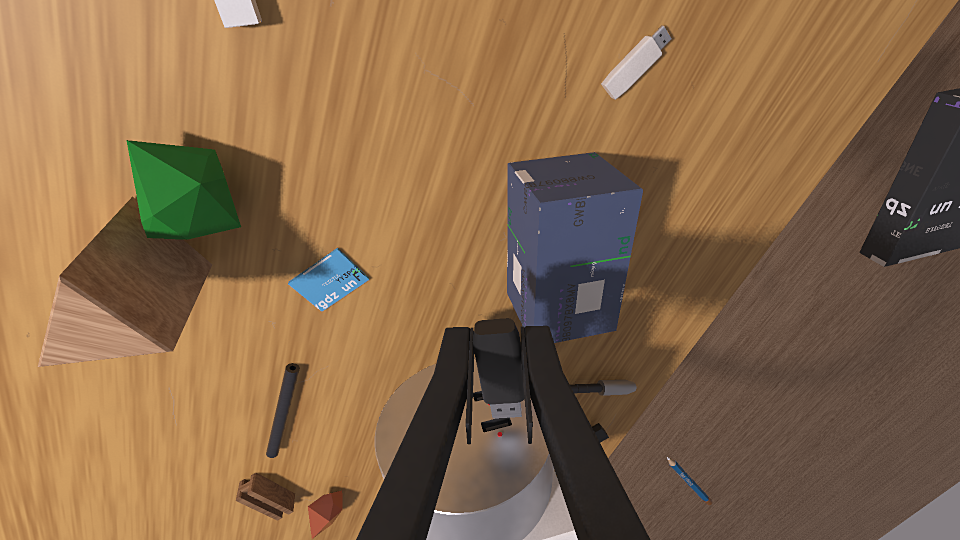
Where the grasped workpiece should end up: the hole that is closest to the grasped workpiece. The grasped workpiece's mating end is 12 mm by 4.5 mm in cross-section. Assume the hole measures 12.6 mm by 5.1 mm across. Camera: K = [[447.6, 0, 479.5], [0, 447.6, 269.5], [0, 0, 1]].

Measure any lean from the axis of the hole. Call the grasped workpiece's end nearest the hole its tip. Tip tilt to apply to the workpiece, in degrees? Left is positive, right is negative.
+3°
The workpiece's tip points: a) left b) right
b
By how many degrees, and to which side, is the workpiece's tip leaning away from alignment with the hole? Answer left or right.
3 degrees, right
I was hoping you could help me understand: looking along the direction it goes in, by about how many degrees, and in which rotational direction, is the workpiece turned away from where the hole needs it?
14° clockwise
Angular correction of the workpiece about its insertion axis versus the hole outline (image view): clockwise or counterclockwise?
counterclockwise
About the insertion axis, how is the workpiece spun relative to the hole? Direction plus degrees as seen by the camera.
CW 14°
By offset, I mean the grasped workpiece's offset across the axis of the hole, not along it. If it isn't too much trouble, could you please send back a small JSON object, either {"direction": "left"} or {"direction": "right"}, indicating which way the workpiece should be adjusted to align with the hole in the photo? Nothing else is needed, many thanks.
{"direction": "left"}
